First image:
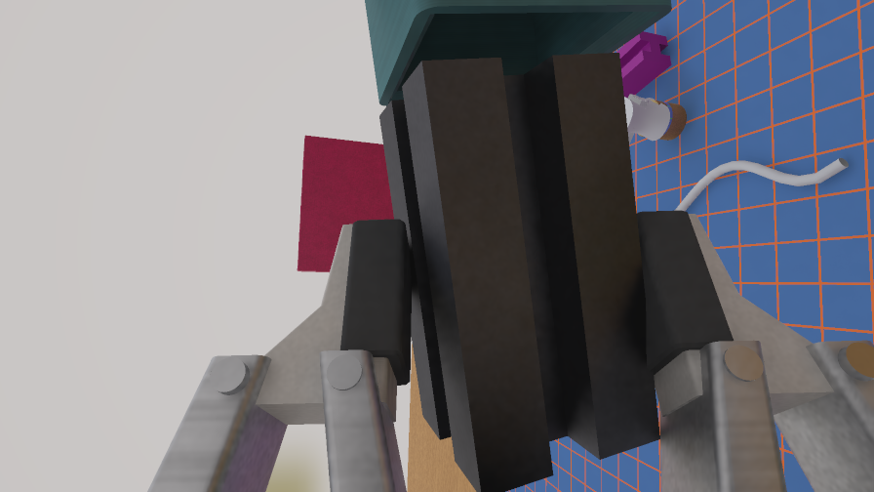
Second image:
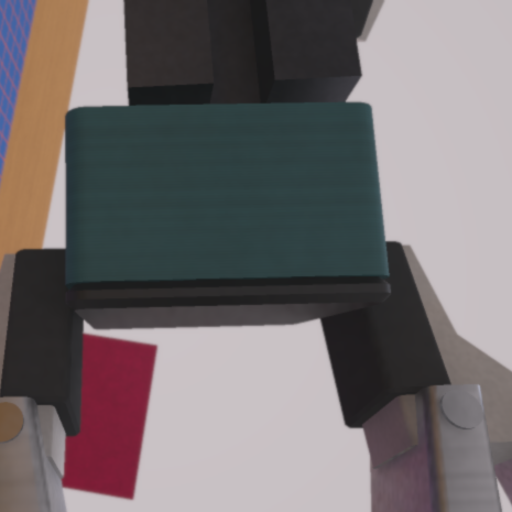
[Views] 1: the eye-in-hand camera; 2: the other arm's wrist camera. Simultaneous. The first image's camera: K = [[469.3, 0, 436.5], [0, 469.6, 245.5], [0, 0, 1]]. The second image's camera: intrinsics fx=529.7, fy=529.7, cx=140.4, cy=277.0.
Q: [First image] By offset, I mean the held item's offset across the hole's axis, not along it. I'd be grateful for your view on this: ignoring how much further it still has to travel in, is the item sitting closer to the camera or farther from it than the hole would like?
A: closer

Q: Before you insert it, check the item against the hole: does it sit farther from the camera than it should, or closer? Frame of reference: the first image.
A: Closer

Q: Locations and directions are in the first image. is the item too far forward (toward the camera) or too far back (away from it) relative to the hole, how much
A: too far forward, 2.1 mm

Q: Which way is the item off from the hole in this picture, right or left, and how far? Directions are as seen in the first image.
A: Left, 3.7 mm

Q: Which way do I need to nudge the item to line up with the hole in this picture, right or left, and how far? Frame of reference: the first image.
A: Right, 3.7 mm

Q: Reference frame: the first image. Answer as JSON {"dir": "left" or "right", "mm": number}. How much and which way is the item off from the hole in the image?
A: {"dir": "left", "mm": 3.7}

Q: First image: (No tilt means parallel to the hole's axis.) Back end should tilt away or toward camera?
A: toward

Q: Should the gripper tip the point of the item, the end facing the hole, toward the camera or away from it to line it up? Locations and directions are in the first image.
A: Away from it

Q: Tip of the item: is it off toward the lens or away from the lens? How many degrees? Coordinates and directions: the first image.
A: Toward the lens, 4°
